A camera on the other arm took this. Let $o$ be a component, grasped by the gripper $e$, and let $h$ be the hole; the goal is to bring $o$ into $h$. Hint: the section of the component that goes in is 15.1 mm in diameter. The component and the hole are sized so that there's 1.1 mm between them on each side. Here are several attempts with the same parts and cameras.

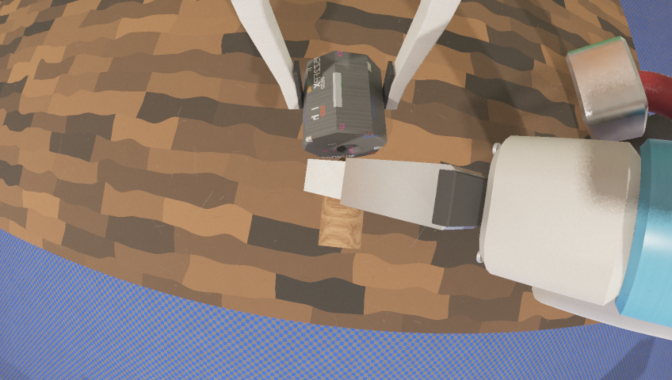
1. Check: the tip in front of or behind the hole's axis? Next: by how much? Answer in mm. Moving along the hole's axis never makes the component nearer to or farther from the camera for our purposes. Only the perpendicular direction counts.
In front, 1.1 mm
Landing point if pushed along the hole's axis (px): (347, 148)
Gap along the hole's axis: 6.5 mm

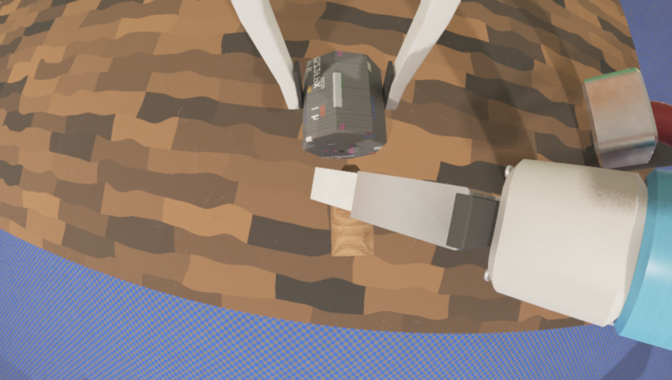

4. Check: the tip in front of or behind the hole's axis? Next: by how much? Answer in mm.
0.0 mm
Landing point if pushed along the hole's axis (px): (349, 148)
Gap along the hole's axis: 11.3 mm

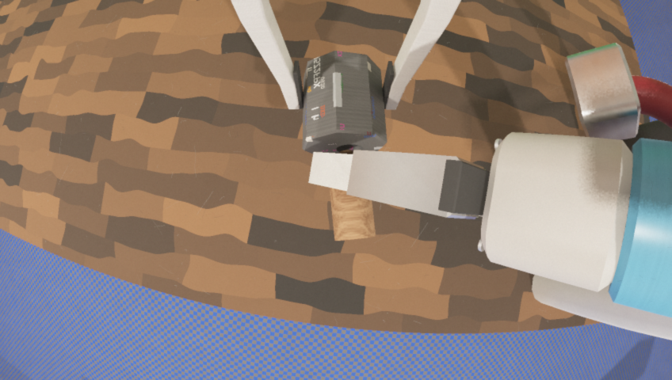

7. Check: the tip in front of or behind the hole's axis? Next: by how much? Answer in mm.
Behind, 1.8 mm
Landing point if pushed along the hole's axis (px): (345, 150)
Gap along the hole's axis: 1.2 mm

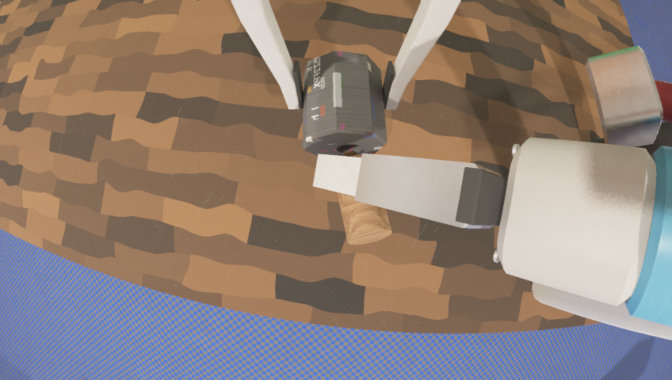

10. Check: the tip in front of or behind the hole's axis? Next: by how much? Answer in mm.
In front, 0.5 mm
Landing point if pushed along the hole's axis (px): (349, 148)
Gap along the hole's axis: 3.8 mm

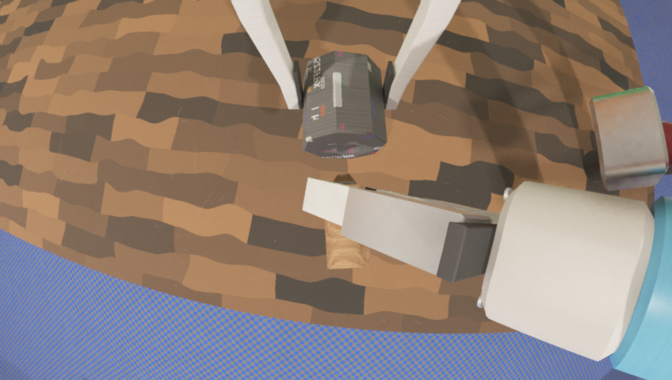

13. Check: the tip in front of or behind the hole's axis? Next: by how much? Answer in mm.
In front, 4.1 mm
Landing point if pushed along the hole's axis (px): (342, 147)
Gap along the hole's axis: 18.2 mm

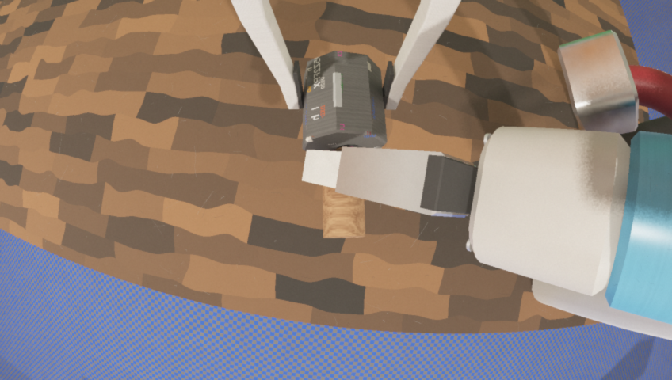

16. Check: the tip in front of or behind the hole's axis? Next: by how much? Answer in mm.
Behind, 0.5 mm
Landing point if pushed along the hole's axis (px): (342, 149)
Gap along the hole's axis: 0.1 mm
